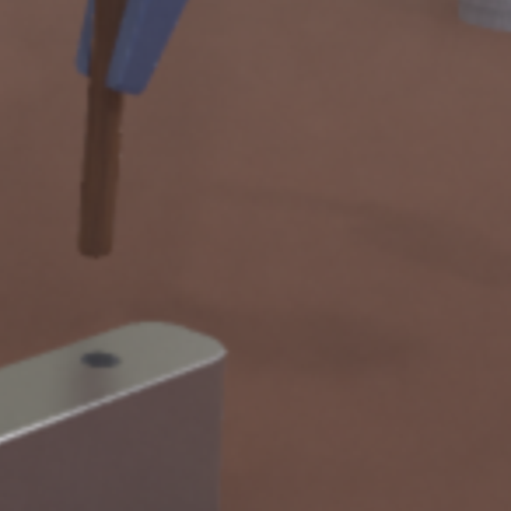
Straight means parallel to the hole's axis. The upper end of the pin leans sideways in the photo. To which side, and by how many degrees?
Right, 3°
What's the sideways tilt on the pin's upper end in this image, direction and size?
Right, 3°
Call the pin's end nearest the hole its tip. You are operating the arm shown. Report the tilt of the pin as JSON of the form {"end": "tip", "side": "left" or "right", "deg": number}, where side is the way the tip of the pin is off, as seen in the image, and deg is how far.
{"end": "tip", "side": "left", "deg": 3}
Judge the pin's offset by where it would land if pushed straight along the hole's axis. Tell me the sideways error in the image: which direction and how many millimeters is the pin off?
Left, 1.7 mm
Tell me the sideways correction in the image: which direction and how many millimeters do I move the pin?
Right, 1.7 mm
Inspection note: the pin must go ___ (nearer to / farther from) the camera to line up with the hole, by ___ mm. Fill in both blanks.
Nearer to, 30.0 mm
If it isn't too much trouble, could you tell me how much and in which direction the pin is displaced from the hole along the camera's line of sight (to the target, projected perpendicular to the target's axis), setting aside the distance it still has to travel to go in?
30.0 mm away from the camera
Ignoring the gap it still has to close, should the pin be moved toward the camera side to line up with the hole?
Yes
